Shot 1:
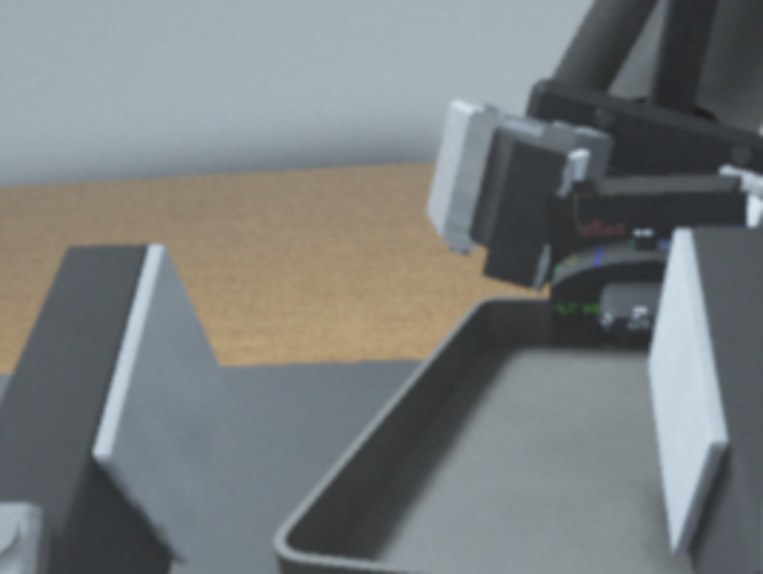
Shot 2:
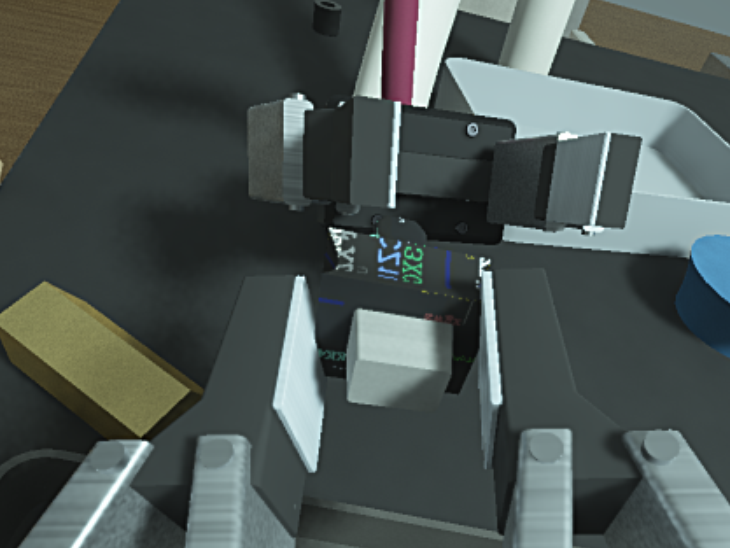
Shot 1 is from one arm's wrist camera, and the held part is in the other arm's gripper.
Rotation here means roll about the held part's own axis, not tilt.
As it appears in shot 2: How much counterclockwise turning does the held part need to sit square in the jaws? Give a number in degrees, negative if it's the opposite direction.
16.4
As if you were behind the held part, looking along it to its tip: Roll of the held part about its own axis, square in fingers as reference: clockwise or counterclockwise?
Clockwise
